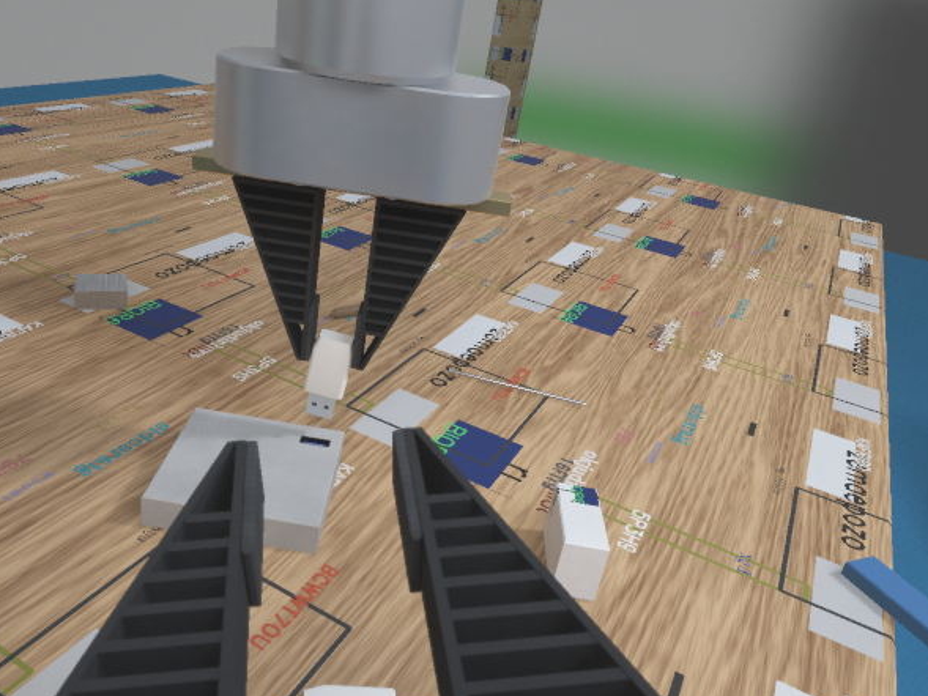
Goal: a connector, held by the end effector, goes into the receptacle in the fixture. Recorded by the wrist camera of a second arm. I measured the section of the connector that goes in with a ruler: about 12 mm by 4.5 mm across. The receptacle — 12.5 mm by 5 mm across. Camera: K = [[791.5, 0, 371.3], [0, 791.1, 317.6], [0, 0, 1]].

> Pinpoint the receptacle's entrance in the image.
(315, 441)
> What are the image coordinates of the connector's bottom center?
(318, 413)
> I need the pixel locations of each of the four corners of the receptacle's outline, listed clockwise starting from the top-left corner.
(301, 436), (330, 440), (328, 447), (299, 442)
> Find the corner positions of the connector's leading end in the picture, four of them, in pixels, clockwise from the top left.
(306, 407), (332, 414), (331, 419), (304, 412)
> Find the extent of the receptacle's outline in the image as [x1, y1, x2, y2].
[299, 436, 330, 447]
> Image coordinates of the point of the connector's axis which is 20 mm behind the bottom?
(327, 375)
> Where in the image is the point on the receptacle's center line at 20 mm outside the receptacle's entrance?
(319, 402)
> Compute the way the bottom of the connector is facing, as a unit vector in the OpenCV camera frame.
[-0.22, 0.86, 0.45]
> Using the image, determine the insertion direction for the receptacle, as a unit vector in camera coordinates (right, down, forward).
[-0.12, 0.90, 0.42]
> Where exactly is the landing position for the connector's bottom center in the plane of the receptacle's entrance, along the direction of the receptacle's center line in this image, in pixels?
(316, 434)
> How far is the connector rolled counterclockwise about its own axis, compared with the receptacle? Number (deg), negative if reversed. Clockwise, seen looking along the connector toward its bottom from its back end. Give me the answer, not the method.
-1
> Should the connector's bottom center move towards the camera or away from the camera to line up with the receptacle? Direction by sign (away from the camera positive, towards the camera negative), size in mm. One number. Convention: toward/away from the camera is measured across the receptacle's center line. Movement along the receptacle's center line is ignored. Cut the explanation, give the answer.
-5.5
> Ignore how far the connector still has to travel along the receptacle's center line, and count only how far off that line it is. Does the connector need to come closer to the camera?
Yes.
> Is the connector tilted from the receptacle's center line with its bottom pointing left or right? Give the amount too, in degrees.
6° left
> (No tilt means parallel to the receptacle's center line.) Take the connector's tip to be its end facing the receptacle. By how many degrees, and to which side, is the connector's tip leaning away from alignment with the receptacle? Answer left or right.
6 degrees, left
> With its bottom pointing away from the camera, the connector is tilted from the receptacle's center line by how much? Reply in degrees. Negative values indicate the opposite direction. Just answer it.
2
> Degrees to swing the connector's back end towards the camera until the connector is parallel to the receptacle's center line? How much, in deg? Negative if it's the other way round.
-2
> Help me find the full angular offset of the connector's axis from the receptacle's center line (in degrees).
7
